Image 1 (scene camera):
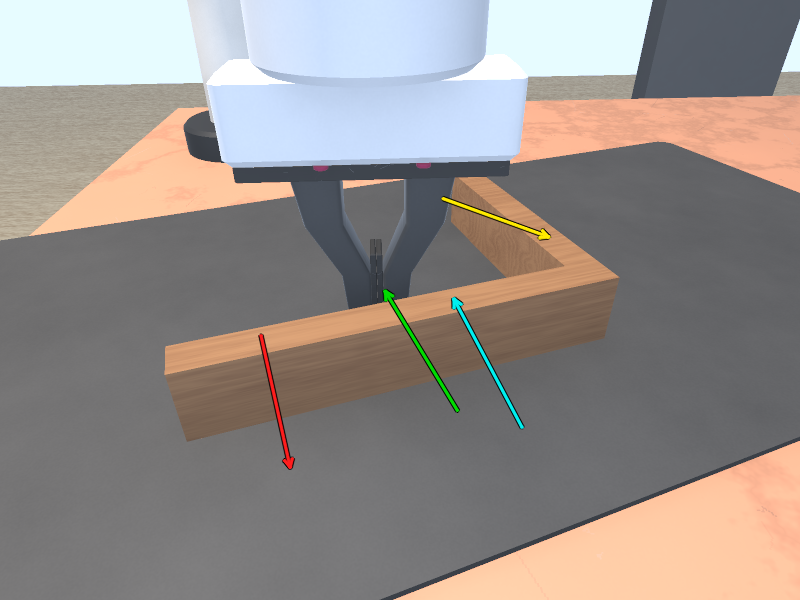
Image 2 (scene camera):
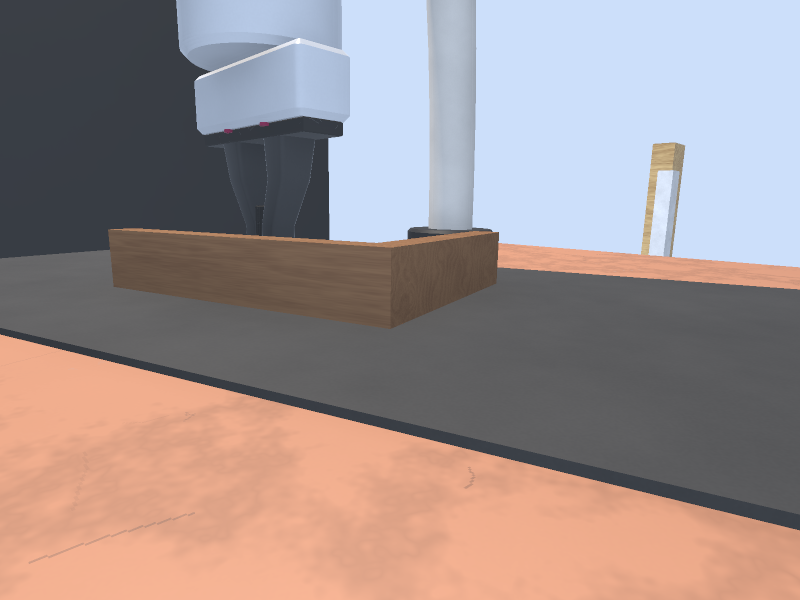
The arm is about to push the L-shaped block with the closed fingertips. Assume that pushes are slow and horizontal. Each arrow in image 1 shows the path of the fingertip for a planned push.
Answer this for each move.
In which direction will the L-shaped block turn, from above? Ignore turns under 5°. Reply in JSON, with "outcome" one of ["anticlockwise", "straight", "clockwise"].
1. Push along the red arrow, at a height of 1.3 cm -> {"outcome": "anticlockwise"}
